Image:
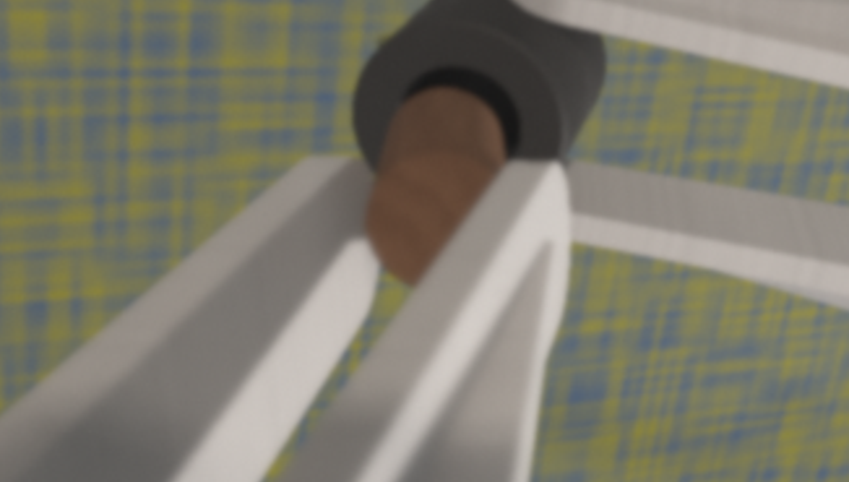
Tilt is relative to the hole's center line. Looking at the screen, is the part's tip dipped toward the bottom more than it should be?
Yes
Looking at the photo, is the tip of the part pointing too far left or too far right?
It's pointing too far left.
